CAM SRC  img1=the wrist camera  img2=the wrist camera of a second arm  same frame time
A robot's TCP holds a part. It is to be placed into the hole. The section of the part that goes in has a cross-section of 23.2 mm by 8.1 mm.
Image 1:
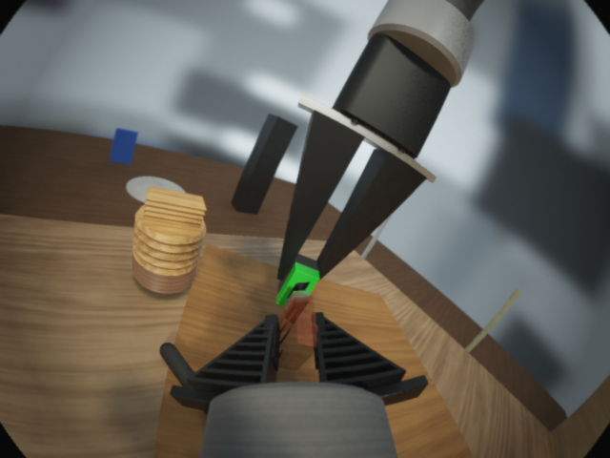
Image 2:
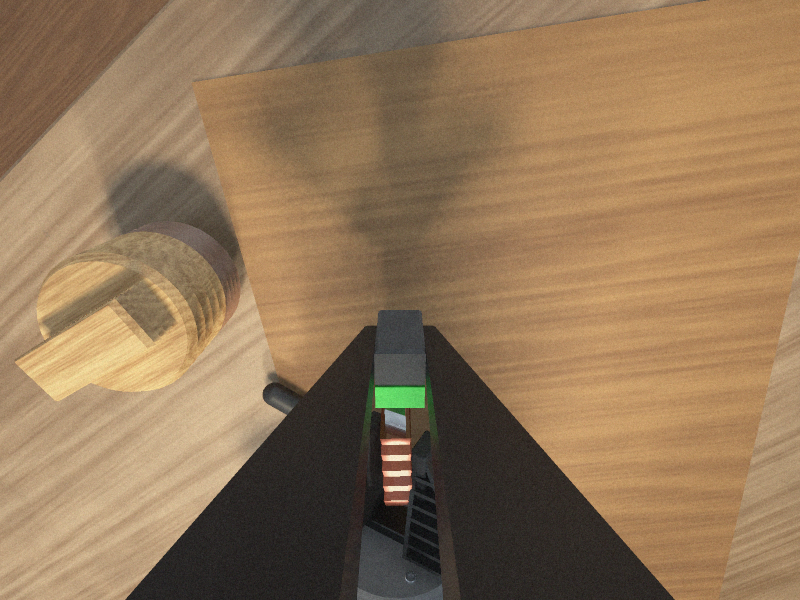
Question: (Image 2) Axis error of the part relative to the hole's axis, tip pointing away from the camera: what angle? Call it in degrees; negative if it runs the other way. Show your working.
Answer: Tip at (395, 398)
30 mm back along its center line: (397, 454)
If it were straight, that would be at (395, 454)
The difference has a component of 0.1 px farther from the camera
At about 1.72 px/mm, that's 0.1 / 1.72 = 0.1 mm
Its back end leans asin(0.1 / 30) = 0° that way
Answer: 0
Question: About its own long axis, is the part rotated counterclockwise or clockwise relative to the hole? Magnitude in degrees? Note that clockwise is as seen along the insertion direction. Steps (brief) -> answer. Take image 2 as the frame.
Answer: Across its tip, its midline runs from (385, 398) to (404, 397)
Matched to the hole, that would run from (385, 398) to (404, 397)
So it's rolled about 0°
Answer: 0°
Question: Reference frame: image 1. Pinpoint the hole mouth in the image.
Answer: (297, 292)
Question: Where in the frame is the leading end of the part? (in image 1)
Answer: (294, 299)
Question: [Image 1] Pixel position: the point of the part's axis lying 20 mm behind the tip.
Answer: (295, 322)
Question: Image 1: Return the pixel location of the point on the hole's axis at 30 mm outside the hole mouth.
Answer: (297, 325)
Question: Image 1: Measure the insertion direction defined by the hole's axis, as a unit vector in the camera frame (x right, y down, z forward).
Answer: [-0.04, -0.41, 0.91]
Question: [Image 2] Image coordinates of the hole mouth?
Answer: (400, 381)
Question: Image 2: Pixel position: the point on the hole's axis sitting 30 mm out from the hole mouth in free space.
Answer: (400, 440)
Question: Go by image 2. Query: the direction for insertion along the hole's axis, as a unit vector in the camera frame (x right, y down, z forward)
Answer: [0.00, -0.91, -0.42]
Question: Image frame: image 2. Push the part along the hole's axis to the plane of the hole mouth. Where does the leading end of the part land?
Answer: (395, 381)
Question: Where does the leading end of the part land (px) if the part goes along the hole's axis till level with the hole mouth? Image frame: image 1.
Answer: (294, 291)
